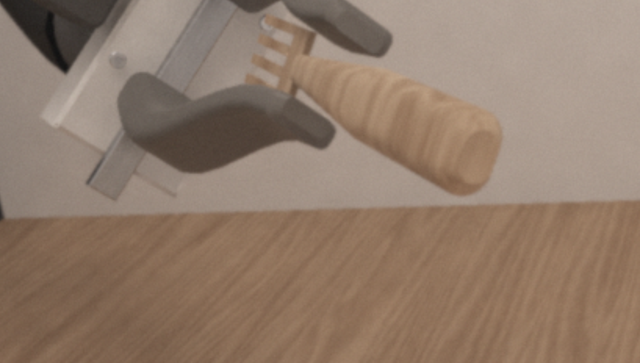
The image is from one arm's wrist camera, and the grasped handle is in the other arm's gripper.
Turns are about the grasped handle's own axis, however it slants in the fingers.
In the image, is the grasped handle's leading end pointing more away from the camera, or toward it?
toward
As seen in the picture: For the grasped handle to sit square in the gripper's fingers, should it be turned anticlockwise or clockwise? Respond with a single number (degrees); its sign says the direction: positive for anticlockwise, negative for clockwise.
-15.1
